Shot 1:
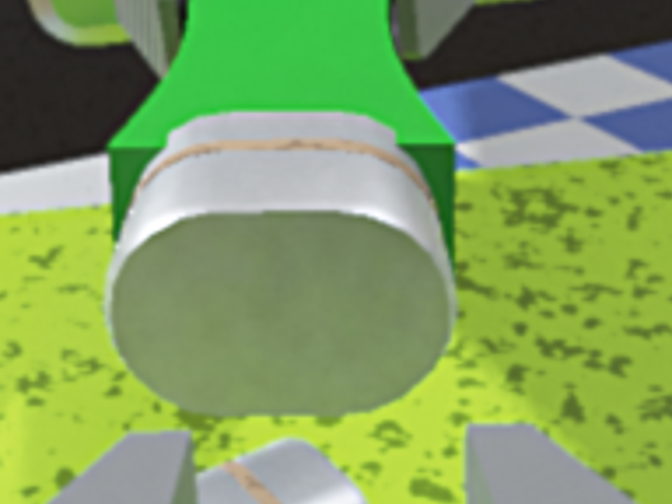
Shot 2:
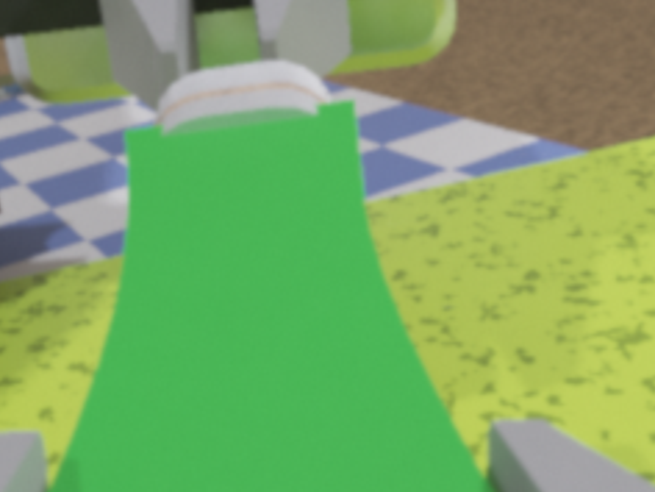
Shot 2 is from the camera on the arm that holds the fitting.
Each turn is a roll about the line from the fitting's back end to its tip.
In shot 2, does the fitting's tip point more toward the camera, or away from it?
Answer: away
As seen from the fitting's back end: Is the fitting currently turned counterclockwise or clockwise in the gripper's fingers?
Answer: counterclockwise
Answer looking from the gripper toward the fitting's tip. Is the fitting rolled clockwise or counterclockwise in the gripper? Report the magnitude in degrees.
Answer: 6° counterclockwise
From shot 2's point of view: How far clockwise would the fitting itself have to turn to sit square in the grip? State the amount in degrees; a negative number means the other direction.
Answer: 6
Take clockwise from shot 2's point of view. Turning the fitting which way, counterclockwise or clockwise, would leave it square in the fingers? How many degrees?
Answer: 6° clockwise
